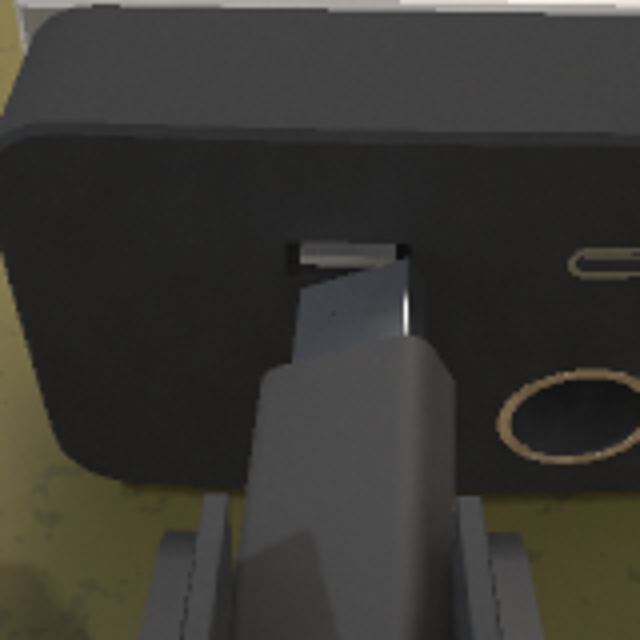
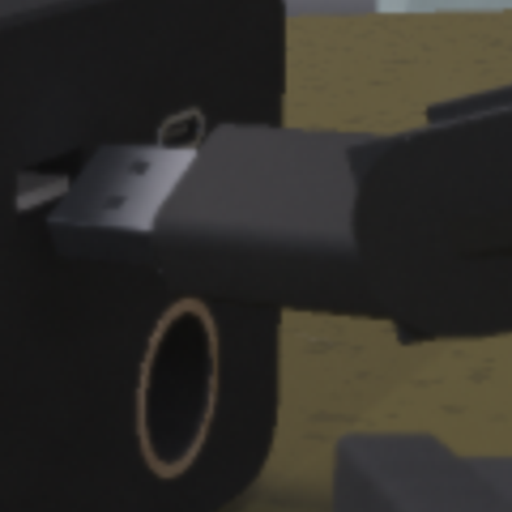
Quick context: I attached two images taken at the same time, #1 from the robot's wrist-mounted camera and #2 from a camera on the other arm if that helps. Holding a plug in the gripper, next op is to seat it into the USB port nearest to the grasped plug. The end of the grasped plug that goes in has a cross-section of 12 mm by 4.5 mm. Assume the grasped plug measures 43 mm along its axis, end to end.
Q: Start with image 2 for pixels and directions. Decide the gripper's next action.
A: Swing the plug's tail end 2.2° away from the camera, pivoting on its tip. Turn it 25.9° clockwise, as seen from its tail end. Shift the plug 1.0 mm up in the image and 1.9 mm towards the camera. Then push it straight in.

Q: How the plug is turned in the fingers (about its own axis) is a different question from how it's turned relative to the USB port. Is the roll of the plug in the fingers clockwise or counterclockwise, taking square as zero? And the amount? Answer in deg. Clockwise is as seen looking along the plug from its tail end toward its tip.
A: counterclockwise, 25.8°
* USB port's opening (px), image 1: [347, 260]
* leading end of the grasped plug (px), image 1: [363, 286]
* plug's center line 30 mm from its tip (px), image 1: [345, 543]
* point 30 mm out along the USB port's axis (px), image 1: [338, 519]
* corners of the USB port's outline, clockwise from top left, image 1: [283, 241], [412, 244], [410, 279], [285, 276]
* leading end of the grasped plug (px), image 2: [79, 199]
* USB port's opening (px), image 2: [51, 185]
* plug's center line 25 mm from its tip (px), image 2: [327, 220]
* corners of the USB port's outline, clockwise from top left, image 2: [16, 170], [83, 145], [83, 199], [17, 226]
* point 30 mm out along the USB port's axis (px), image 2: [355, 218]
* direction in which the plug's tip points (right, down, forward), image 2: [-0.83, -0.10, 0.55]
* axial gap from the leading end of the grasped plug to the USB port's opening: 2.1 mm
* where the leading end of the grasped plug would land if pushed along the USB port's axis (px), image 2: [59, 197]
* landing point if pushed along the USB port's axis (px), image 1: [363, 271]

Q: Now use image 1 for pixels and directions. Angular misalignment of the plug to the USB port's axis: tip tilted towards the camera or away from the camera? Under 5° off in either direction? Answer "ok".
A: ok

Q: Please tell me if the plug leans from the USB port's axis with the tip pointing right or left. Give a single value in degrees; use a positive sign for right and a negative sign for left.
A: 1.8

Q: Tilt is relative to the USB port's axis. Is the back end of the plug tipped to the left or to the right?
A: left

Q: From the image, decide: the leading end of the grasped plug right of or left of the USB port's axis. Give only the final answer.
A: right
